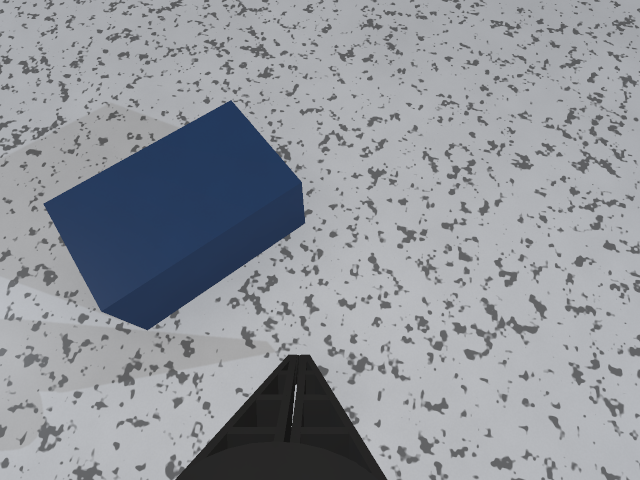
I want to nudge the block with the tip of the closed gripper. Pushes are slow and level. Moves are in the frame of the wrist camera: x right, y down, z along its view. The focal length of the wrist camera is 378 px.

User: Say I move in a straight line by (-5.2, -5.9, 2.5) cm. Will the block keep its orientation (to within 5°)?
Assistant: Yes

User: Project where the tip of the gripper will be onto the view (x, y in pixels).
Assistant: (205, 234)

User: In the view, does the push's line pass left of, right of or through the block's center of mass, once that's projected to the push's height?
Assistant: Through it
